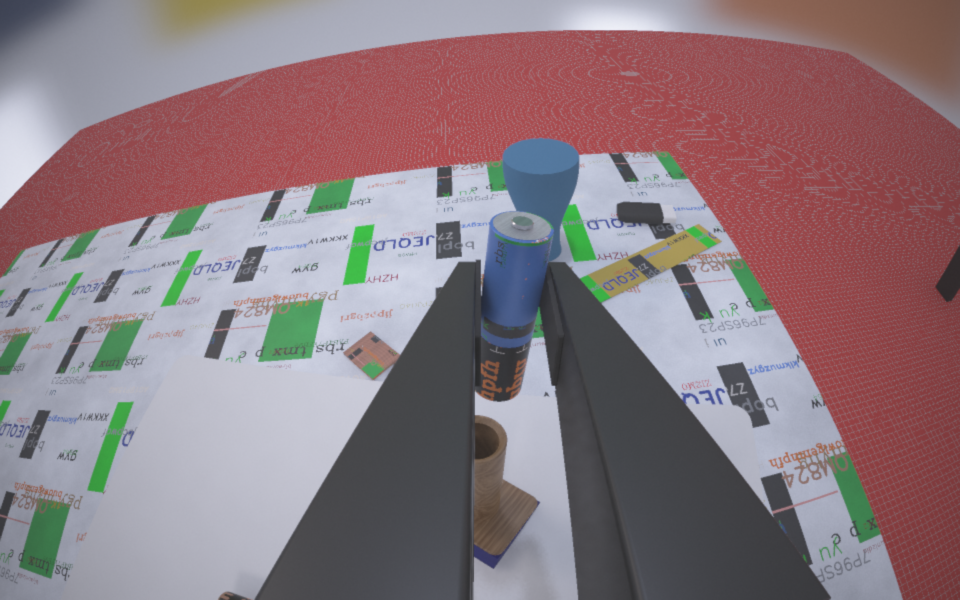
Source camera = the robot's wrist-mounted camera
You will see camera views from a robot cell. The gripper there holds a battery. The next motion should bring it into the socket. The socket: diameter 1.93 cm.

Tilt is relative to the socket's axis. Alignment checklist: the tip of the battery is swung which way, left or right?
left
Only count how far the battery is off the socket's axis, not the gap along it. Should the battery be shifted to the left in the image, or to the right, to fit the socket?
It should be shifted to the left.
